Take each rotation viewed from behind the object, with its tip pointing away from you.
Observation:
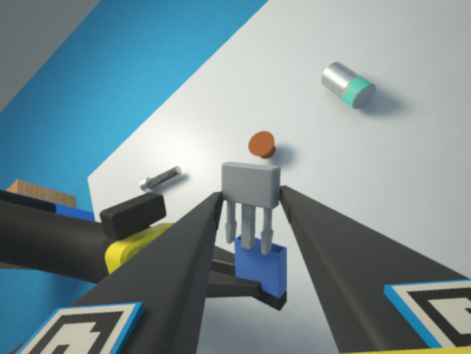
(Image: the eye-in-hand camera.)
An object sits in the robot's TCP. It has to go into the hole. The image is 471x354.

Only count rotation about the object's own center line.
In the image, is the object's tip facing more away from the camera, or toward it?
away

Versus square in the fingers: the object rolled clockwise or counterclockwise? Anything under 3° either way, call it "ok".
clockwise

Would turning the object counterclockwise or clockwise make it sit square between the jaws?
counterclockwise
